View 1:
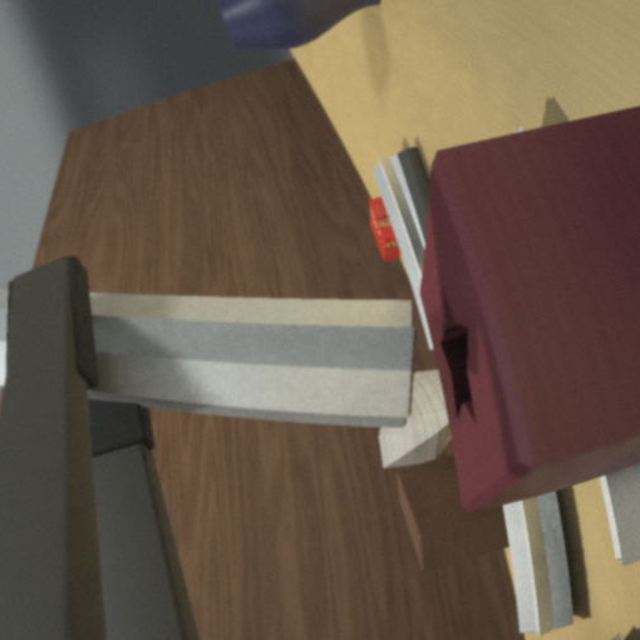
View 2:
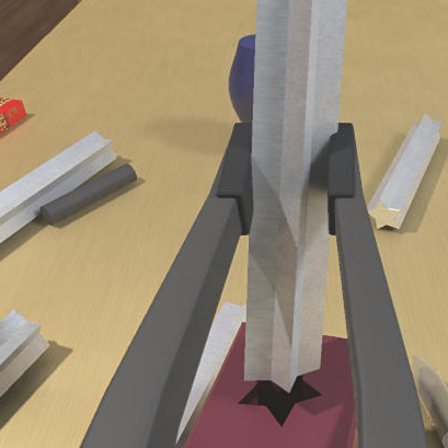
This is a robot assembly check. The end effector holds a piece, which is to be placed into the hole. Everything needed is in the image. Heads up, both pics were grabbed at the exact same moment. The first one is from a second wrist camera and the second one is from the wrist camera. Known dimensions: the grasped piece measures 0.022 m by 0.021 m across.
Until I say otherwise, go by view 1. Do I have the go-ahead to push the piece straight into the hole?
No. Swing the piece's back end 13° toward the bottom of the picture and 5° to the near side, pivoting on its leading end. Roll it 10° clockwise, as seen from its back end. Then slide it straight in.
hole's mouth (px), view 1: (456, 359)
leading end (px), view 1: (412, 366)
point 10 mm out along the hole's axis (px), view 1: (400, 372)
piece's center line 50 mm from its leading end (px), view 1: (137, 352)
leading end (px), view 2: (280, 368)
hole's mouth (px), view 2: (280, 387)
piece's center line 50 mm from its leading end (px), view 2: (288, 207)
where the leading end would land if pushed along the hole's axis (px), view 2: (280, 386)
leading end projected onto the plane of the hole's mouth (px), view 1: (455, 357)
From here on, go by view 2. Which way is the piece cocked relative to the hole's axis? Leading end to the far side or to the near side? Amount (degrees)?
near side, 13°
